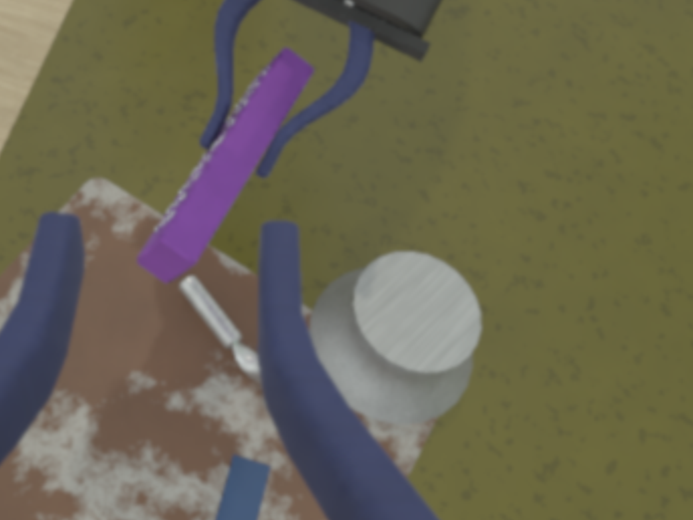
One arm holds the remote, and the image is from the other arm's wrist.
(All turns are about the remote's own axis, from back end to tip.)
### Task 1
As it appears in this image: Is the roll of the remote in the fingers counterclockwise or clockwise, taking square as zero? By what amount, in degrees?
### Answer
Clockwise, 18°
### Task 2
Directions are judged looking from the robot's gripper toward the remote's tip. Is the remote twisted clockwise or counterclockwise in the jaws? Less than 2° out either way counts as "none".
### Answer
Counterclockwise
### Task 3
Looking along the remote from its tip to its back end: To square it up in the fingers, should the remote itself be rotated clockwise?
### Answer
No
